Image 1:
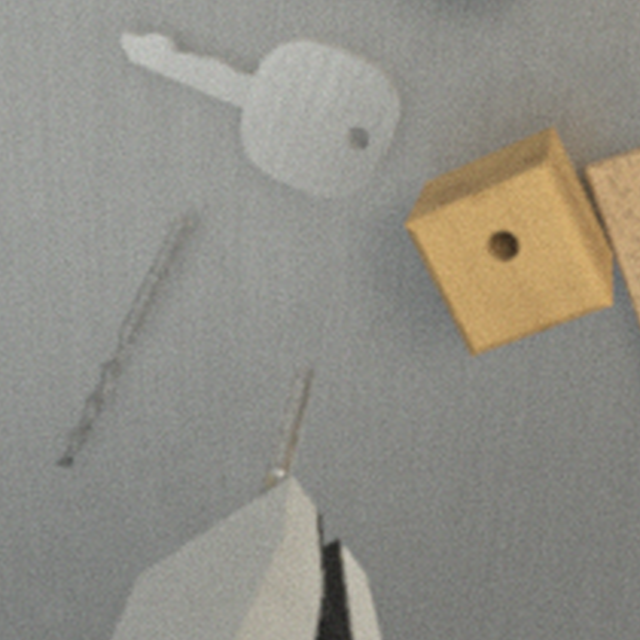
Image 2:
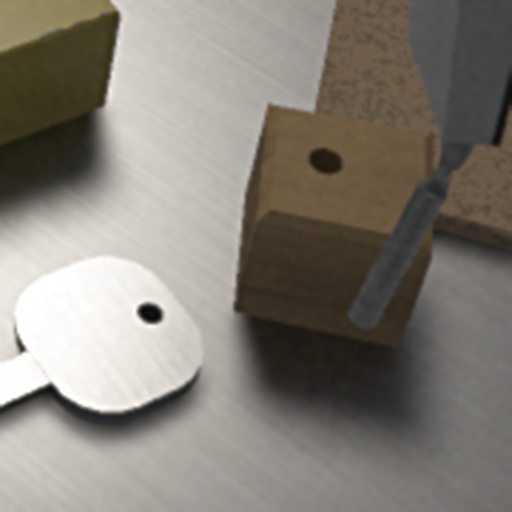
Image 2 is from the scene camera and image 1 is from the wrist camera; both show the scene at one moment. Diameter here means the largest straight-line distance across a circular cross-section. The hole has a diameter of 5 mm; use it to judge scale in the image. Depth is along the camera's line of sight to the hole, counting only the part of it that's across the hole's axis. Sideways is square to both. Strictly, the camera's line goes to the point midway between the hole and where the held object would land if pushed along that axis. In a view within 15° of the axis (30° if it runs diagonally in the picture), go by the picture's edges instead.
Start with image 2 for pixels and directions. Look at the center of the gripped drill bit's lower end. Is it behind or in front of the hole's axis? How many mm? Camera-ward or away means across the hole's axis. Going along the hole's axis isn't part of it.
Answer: In front, 32.8 mm
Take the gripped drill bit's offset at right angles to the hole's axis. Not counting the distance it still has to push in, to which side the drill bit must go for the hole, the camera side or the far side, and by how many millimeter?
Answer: To the far side, 32.8 mm.
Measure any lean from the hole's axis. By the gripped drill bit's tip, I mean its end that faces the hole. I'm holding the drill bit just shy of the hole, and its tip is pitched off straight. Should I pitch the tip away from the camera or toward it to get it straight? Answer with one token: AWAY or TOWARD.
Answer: AWAY
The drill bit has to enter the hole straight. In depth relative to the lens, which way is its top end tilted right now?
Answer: Away from the lens
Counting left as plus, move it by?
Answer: 10.6 mm
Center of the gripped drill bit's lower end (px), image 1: (304, 375)
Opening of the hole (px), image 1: (503, 246)
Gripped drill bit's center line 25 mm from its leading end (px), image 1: (278, 470)
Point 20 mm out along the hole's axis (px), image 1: (490, 296)
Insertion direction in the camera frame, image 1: [0.26, -0.38, 0.89]
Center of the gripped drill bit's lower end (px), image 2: (362, 318)
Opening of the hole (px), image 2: (325, 161)
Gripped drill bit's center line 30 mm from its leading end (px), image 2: (441, 174)
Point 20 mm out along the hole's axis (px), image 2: (352, 71)
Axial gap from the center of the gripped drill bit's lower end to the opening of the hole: 9.8 mm
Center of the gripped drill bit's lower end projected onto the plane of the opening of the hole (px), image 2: (347, 361)
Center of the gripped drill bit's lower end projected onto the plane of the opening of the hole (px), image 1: (319, 349)
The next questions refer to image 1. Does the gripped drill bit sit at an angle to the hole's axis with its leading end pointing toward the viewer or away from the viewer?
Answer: Toward
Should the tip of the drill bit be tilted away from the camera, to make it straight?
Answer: Yes
